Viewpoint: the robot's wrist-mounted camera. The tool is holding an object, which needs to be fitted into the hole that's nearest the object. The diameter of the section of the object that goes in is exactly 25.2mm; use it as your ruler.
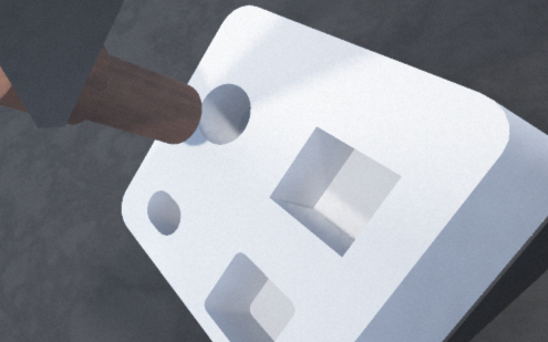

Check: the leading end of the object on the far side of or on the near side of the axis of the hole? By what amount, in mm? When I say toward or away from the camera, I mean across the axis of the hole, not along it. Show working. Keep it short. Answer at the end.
Leading end at x=177, y=113, hole at x=223, y=113
Gap along the axis ≈ 15.6 mm
Pushed straight in, it lands at x=203, y=123
Its miss has a component of 15.2 px to the far side
Scale that way ≈ 1.92 px/mm
Offset = 15.2 / 1.92 = 7.9 mm
Final answer: Far side, 7.9 mm

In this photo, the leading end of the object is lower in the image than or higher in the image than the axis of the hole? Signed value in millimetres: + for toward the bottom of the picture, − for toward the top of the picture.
6.4
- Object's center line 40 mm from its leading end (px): x=99, y=87
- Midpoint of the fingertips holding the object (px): x=48, y=77
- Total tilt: 1°
